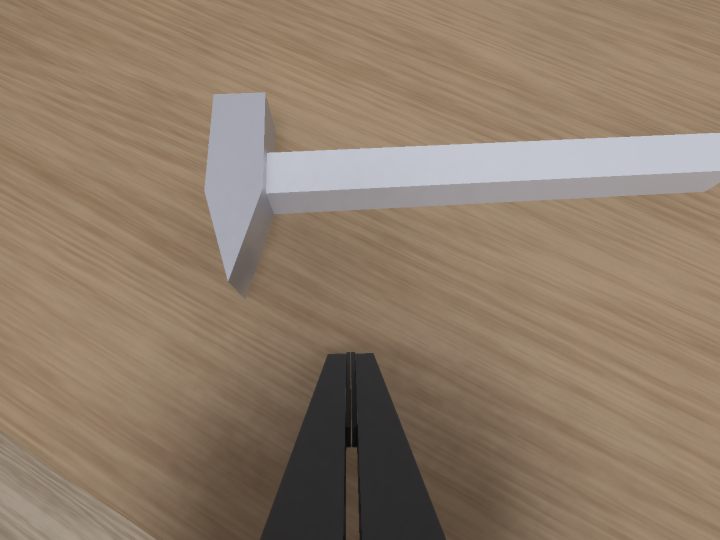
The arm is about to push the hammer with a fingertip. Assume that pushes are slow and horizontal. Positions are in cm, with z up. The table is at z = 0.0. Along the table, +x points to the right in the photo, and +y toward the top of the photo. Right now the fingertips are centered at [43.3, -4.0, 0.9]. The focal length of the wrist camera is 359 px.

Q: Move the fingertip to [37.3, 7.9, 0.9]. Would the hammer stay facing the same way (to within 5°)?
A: No
